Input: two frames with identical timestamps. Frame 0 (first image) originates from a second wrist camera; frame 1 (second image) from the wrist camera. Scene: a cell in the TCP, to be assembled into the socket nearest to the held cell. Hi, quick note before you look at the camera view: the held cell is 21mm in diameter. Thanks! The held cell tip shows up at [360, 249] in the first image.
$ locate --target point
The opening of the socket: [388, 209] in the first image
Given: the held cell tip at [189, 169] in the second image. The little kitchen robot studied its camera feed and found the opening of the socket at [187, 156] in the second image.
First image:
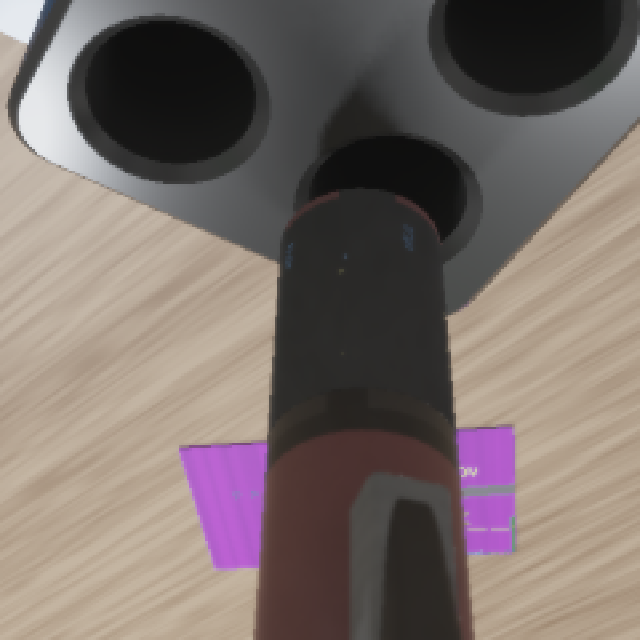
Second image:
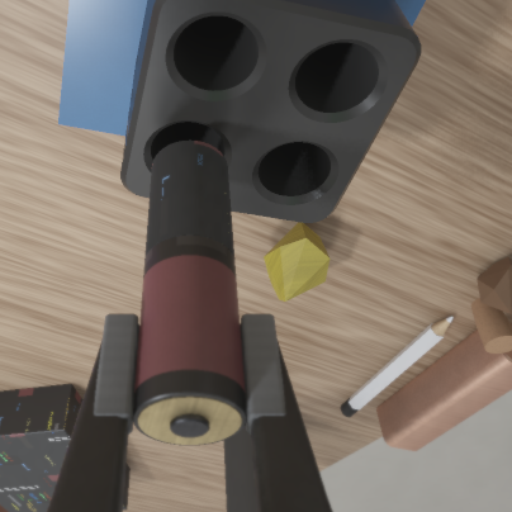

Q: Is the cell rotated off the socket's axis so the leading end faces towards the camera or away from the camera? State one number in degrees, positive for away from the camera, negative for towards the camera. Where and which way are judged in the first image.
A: 0
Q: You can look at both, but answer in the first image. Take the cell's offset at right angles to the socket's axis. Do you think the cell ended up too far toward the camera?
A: Yes
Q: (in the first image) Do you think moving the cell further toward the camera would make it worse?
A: Yes
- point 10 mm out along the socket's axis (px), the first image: [389, 257]
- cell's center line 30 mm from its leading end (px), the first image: [362, 426]
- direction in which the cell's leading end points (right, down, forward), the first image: [0.00, -0.66, 0.75]
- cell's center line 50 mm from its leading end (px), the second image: [189, 327]
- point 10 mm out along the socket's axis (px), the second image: [187, 178]
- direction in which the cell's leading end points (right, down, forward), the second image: [0.00, -0.66, 0.75]
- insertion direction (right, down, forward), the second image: [0.00, -0.66, 0.75]
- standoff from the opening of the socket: 10.7 mm
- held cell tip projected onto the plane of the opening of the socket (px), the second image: [189, 144]
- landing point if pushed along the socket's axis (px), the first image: [360, 198]
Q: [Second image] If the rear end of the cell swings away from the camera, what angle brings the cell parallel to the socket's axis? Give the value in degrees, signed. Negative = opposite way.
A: 0
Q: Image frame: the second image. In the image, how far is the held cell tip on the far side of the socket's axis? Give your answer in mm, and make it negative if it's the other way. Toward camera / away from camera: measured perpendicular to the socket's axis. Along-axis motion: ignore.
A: -4.3
